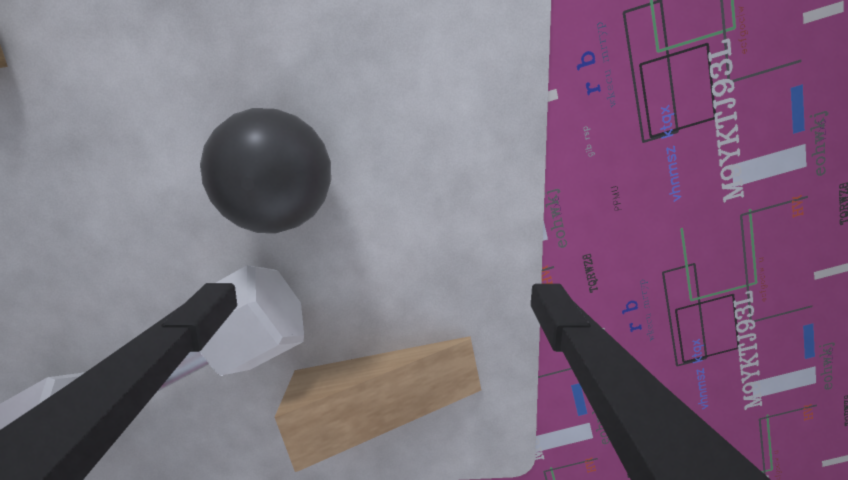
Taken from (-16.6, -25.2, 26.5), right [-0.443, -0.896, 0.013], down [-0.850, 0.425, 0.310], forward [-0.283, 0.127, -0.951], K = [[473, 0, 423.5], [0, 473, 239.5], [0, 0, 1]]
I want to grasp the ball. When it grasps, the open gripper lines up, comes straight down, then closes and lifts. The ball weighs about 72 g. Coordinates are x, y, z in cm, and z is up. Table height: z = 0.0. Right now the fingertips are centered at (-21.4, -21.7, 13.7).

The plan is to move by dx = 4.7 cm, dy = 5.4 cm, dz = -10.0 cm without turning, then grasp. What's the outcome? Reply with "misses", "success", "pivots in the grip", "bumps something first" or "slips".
success

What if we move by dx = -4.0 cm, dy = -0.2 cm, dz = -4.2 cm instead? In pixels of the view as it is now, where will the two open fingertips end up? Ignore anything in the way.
(333, 330) and (548, 330)

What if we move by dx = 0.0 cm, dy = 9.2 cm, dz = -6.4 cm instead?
(116, 318) and (310, 318)

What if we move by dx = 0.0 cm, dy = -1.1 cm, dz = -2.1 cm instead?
(286, 255) and (545, 256)
